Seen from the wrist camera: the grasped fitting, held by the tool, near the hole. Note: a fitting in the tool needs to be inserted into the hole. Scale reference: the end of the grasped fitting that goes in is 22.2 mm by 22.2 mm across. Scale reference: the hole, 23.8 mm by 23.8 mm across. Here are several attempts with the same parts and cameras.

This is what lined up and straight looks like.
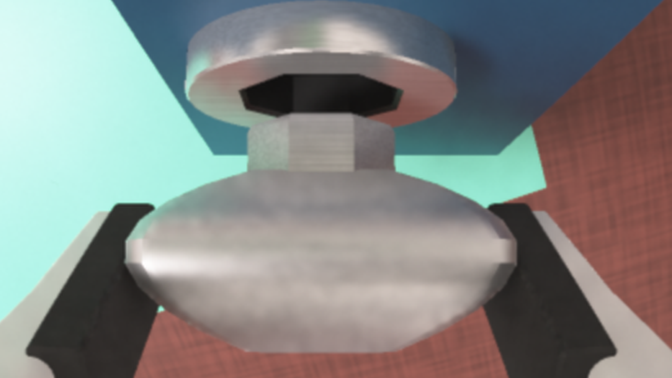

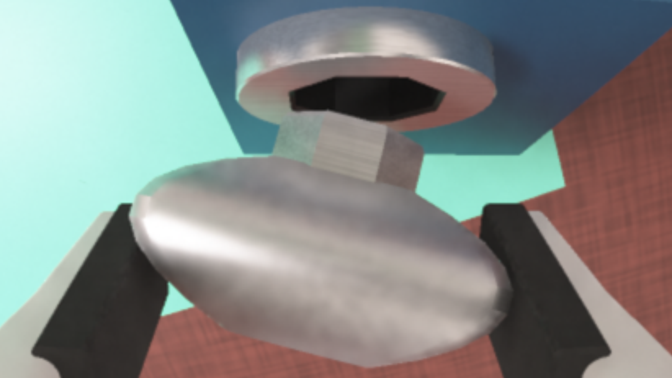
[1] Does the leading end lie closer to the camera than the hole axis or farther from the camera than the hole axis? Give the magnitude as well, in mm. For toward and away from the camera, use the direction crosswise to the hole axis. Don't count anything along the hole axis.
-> Closer, 4.6 mm
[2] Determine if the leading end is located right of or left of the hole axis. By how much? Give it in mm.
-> Left, 2.1 mm
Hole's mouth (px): (366, 101)

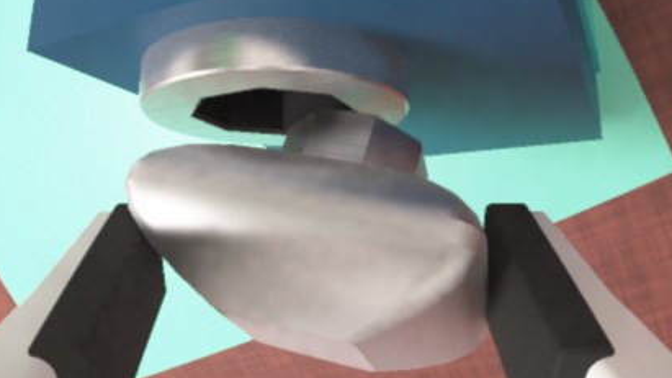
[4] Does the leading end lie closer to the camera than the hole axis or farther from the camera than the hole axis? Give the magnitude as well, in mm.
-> Farther, 2.9 mm
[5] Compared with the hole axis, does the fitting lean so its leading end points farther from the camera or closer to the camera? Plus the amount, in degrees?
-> Farther, 12 deg
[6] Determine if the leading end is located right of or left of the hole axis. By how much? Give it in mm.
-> Right, 14.2 mm
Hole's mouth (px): (273, 114)

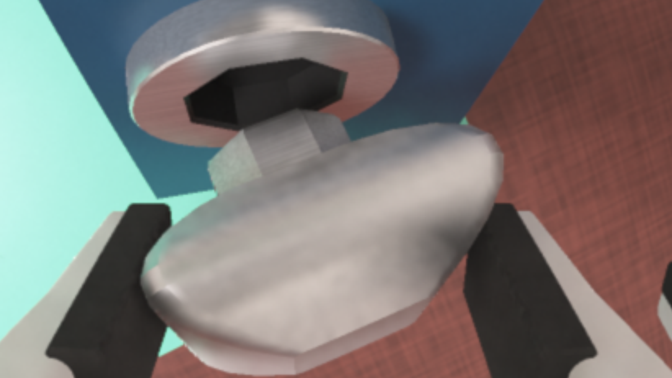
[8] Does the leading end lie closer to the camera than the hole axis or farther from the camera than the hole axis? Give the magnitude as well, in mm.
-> Farther, 5.6 mm
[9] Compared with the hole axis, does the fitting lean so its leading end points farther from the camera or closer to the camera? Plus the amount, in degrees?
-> Farther, 7 deg
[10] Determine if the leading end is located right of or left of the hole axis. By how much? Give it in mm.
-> Left, 0.4 mm
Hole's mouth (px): (266, 98)

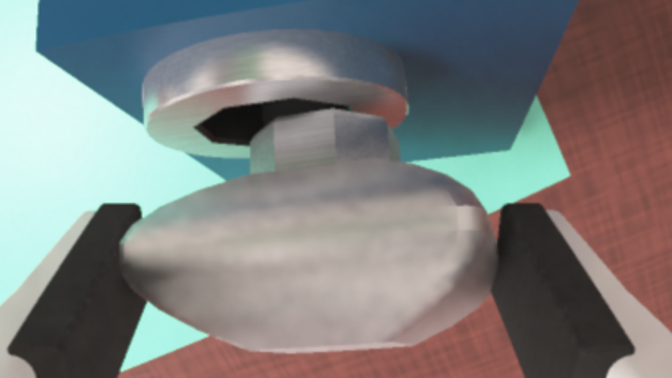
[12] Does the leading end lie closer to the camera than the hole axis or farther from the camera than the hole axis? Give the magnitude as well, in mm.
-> Closer, 1.3 mm
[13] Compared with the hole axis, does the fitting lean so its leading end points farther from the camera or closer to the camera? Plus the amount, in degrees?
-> Farther, 4 deg
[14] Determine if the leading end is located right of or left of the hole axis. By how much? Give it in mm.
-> Right, 7.6 mm
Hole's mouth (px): (277, 125)

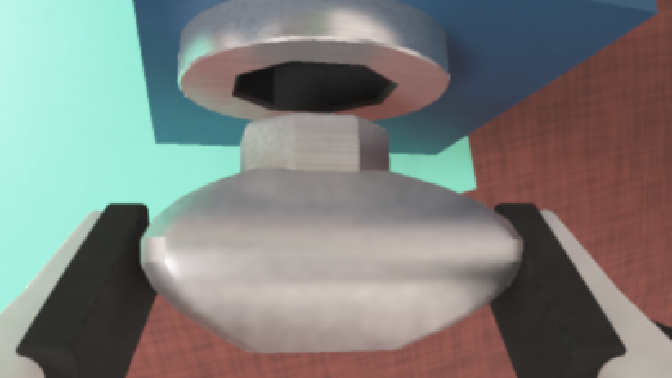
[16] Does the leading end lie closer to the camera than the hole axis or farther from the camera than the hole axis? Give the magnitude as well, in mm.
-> Farther, 0.3 mm
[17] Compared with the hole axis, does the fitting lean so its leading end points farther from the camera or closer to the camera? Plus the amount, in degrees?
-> 0 deg
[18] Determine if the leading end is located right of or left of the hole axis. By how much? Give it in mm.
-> Left, 0.1 mm
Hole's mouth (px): (313, 90)

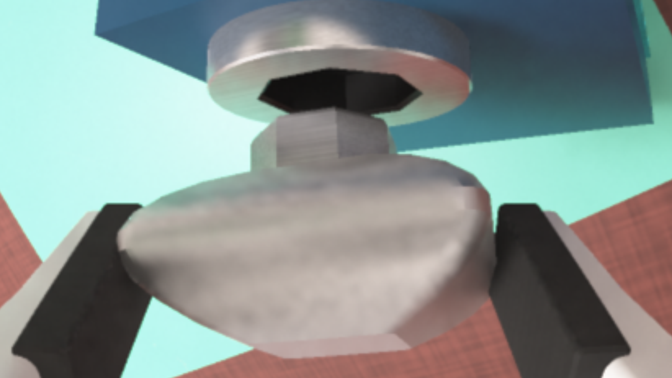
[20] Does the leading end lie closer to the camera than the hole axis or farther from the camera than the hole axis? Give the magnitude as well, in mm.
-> Farther, 1.3 mm
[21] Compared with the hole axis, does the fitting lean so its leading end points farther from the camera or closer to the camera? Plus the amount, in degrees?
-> Farther, 10 deg
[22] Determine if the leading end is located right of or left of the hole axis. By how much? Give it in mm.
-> Left, 2.5 mm
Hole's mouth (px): (339, 96)
